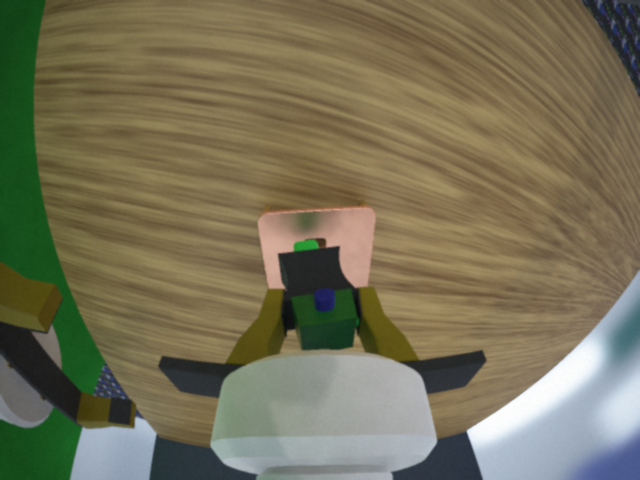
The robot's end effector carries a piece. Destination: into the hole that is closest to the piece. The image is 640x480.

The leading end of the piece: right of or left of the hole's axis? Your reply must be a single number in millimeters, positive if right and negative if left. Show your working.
Tip at (305, 246), hole at (315, 244)
Gap along the axis ≈ 9.3 mm
Pushed straight in, it lands at (304, 237)
Its miss has a component of 9.7 px left
Scale that way ≈ 1.52 px/mm
Offset = 9.7 / 1.52 = 6.4 mm
Final answer: -6.4
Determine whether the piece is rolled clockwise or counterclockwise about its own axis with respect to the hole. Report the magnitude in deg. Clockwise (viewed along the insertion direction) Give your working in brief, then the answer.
Across its tip, its midline runs from (293, 247) to (316, 244)
Matched to the hole, that would run from (293, 247) to (316, 244)
So it's rolled about 0°
Final answer: 0°
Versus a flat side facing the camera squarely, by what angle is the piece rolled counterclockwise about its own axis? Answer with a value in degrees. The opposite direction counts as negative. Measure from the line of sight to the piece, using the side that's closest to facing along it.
-9
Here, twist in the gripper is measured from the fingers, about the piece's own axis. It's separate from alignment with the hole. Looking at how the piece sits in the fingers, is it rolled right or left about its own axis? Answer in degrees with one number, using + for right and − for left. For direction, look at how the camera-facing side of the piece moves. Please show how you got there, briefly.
Across its tip, its midline runs from (293, 247) to (316, 244)
Square in the fingers, that would run from (293, 247) to (316, 244)
So it's rolled about 0°
Final answer: 0
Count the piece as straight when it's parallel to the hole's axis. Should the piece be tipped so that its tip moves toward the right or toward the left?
Its tip should move toward the right.
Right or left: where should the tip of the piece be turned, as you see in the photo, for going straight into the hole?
right
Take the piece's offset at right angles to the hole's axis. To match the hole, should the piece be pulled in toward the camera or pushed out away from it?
Pushed out
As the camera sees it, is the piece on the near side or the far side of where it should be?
the near side
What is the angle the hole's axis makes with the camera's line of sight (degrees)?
35°
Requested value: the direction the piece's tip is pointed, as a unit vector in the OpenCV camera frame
[-0.18, -0.55, 0.81]
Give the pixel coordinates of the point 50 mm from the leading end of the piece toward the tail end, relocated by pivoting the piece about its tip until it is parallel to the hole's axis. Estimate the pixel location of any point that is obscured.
(310, 306)
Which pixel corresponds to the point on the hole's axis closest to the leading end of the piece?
(316, 252)
